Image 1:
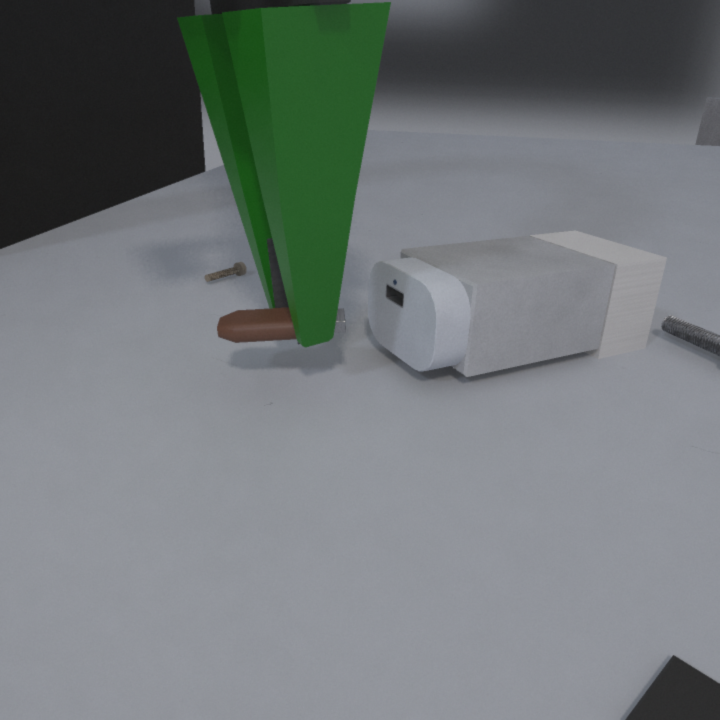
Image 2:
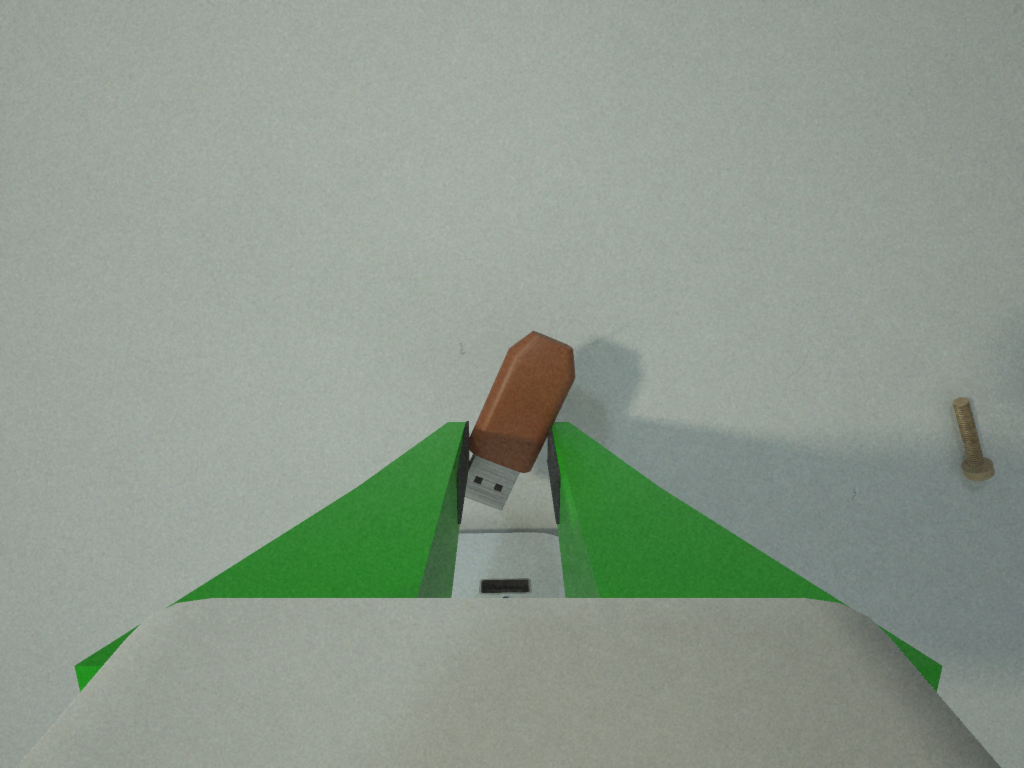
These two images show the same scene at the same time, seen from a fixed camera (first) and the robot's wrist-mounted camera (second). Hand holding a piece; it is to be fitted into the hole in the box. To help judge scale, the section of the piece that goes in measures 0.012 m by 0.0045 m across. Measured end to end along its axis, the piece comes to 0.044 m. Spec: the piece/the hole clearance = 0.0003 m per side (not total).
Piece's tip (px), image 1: x=345, y=320
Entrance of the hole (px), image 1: x=394, y=295
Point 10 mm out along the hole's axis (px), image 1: x=371, y=298
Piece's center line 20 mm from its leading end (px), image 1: x=288, y=323
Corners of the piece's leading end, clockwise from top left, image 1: x=343, y=307, x=345, y=320, x=346, y=332, x=344, y=319
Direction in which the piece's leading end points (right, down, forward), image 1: [1.00, -0.06, 0.05]
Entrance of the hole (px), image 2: x=505, y=586
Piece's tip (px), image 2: x=479, y=498
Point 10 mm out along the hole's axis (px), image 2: x=505, y=554
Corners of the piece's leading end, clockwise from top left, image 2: x=458, y=486, x=501, y=502, x=501, y=511, x=457, y=494
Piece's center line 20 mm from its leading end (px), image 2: x=511, y=430
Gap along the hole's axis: 23.9 mm
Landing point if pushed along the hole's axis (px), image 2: x=481, y=576
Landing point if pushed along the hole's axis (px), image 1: x=402, y=311
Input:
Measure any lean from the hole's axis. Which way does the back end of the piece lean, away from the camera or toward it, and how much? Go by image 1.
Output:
Away from the camera, 23 degrees.
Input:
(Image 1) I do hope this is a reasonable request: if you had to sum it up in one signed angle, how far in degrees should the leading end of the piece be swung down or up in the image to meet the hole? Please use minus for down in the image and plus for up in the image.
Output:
+5°
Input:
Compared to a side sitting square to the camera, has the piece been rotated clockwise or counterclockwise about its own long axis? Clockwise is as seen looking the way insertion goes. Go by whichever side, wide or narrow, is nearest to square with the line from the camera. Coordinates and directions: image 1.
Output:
Clockwise
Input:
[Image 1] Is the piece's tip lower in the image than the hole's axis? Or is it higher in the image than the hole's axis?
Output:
Lower
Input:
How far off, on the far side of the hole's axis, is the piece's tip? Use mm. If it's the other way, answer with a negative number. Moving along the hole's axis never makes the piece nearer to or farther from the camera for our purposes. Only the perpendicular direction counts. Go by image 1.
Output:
-4.2
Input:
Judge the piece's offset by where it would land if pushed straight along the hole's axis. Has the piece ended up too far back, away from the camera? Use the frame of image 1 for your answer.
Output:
No
